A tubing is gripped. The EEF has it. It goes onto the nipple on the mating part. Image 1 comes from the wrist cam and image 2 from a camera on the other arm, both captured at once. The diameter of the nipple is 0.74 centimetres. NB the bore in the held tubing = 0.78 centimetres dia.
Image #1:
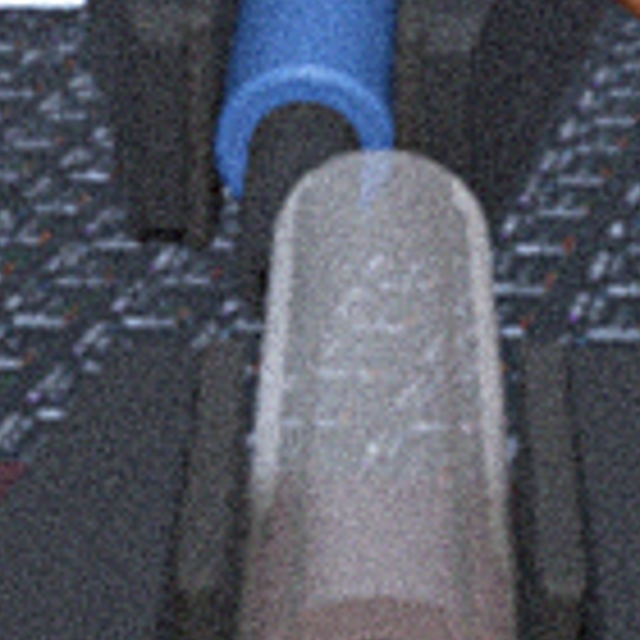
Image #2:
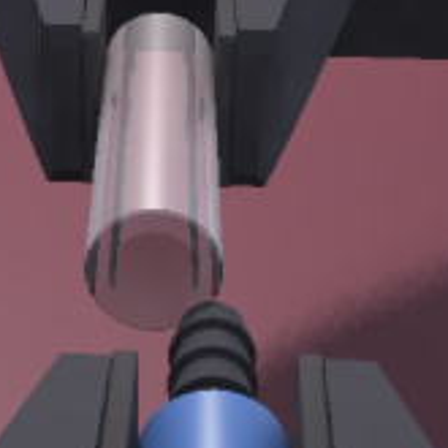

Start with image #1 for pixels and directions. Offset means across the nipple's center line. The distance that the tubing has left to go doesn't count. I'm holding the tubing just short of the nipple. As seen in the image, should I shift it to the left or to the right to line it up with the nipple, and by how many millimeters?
To the left, 5 mm

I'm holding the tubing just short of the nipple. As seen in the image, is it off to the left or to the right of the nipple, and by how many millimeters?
To the right, 5 mm

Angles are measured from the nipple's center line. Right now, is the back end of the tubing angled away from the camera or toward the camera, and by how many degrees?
Toward the camera, 3 degrees

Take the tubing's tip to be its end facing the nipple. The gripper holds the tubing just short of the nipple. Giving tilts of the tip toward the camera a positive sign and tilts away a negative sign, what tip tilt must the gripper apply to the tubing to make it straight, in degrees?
+3°

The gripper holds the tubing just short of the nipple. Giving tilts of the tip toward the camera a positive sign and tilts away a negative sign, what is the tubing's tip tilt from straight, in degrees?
-3°

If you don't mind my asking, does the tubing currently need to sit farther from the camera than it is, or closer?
farther

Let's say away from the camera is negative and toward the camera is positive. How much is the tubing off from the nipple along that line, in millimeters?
+4 mm

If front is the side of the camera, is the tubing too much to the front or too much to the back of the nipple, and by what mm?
Too much to the front, 4 mm.
